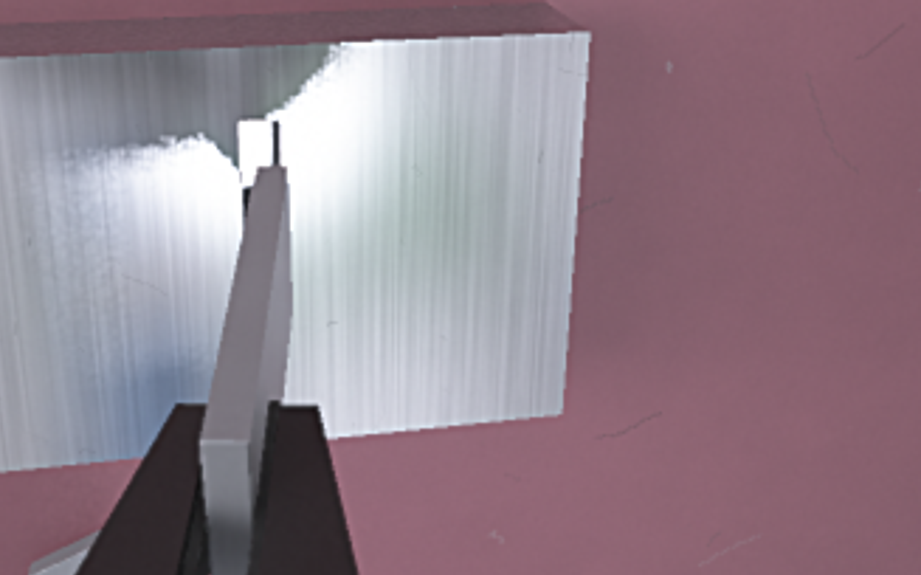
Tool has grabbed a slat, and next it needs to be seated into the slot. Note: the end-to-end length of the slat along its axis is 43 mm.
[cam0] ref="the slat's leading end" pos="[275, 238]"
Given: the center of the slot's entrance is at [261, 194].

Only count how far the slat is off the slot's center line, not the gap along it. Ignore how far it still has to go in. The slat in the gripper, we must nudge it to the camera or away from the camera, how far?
Away from the camera, 5 mm.
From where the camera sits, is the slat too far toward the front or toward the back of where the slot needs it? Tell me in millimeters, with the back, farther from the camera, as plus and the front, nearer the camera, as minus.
-5 mm
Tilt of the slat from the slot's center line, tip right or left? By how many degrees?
Right, 9.9°
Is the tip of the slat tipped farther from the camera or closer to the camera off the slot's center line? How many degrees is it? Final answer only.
Closer, 5.4°
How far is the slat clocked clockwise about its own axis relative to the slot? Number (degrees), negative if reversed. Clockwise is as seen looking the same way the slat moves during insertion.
-0.1
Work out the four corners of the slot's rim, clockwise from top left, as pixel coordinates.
[239, 123], [278, 120], [282, 261], [245, 264]
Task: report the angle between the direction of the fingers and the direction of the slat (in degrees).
0.0°
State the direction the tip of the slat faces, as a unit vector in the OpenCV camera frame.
[0.01, -0.42, 0.91]
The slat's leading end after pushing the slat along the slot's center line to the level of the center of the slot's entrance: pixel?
[262, 161]
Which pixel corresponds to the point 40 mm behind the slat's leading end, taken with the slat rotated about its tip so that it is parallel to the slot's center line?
[313, 457]
